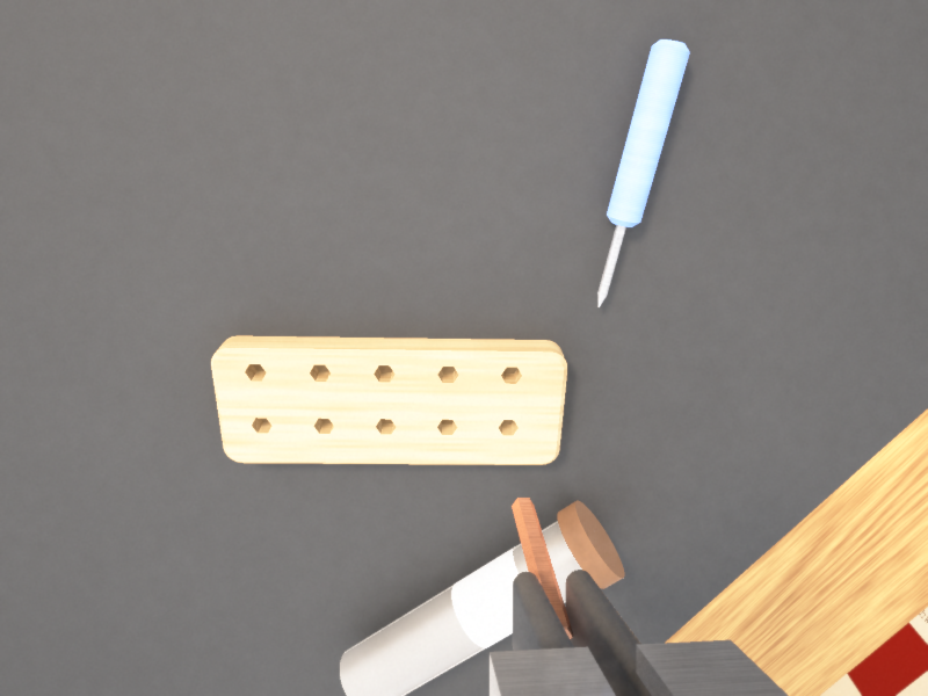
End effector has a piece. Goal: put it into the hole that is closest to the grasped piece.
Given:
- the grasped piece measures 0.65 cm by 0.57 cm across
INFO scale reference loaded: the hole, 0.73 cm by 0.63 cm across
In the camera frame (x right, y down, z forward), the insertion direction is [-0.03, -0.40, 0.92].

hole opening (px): (508, 427)
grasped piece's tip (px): (522, 504)
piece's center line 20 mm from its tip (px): (535, 551)
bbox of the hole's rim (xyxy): [498, 420, 517, 435]
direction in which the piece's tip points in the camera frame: [-0.09, -0.38, 0.92]
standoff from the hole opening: 45 mm
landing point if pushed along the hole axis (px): (508, 425)
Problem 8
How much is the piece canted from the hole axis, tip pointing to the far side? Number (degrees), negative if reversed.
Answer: 0
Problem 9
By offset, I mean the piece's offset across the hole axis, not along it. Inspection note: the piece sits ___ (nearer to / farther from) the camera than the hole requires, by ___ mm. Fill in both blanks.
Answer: Nearer to, 1 mm
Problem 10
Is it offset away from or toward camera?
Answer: Toward
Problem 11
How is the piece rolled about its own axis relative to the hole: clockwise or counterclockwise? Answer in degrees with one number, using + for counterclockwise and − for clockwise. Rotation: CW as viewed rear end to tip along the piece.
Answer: 0
